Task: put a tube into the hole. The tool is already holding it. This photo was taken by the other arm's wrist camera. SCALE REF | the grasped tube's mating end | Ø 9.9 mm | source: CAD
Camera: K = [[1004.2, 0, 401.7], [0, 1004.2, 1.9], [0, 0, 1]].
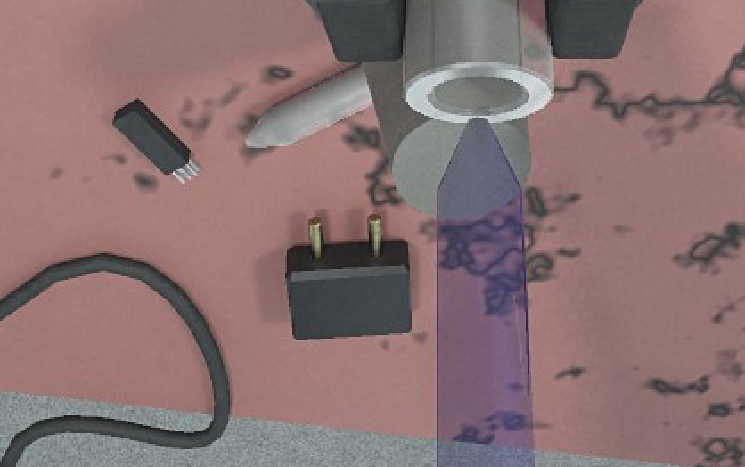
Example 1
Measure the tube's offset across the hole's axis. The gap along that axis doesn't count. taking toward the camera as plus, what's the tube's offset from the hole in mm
-4.5 mm

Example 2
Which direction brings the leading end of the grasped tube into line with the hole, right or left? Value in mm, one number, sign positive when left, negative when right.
-0.1

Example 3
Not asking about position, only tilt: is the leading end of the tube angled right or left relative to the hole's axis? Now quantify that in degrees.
0°

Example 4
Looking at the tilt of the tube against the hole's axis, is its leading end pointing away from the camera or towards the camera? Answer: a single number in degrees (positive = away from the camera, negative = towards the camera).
+3

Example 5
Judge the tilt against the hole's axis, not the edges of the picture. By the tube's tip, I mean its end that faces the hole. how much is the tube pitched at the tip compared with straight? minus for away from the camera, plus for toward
-3°
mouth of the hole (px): x=478, y=97
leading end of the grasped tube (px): x=478, y=121
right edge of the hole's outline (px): x=523, y=96
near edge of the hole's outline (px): x=477, y=78
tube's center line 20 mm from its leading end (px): x=481, y=287
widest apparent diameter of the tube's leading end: 21 px
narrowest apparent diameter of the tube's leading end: 9 px
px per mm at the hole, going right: 8.6
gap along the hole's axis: 1.3 mm
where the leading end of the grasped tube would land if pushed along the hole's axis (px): x=477, y=111
